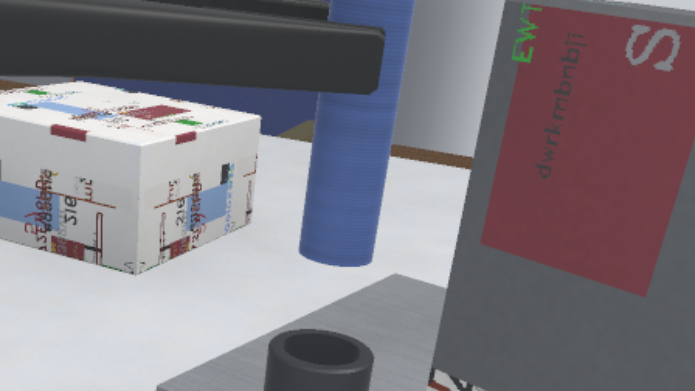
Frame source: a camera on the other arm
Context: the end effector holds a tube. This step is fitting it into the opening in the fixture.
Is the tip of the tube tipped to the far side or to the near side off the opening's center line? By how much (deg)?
0°

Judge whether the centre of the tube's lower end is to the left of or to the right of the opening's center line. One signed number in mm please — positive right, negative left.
0.1

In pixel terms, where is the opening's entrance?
[321, 348]

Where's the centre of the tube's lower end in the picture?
[335, 254]

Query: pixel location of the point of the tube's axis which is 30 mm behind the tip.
[365, 53]

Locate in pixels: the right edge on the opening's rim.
[360, 354]

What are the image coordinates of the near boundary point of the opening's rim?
[319, 364]

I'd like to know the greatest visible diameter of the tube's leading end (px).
74 px

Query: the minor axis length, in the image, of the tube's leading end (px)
21 px

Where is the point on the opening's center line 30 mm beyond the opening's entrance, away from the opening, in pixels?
[346, 168]

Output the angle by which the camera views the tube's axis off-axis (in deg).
73°

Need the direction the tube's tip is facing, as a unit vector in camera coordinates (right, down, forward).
[-0.11, 0.88, 0.46]

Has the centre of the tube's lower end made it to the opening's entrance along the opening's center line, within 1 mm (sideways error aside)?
No

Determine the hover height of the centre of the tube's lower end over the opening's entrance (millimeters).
16.6 mm

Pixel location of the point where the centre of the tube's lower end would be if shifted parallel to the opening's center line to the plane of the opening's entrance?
[321, 350]

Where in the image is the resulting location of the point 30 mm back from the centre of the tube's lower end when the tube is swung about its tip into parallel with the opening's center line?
[363, 53]

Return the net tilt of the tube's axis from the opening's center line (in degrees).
0°
